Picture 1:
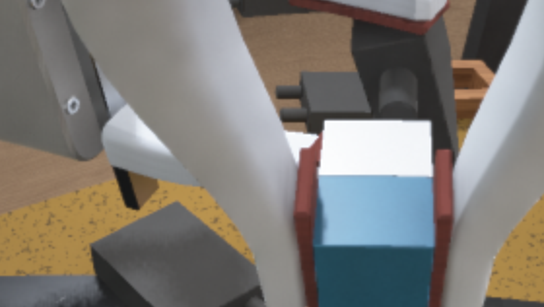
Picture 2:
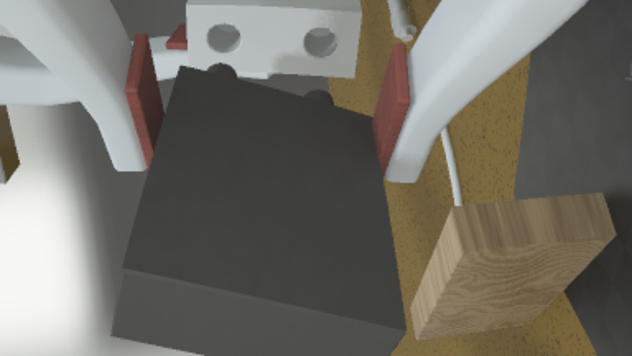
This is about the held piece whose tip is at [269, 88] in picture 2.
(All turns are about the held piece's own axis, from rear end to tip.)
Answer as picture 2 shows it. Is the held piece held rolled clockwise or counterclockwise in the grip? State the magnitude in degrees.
15° clockwise
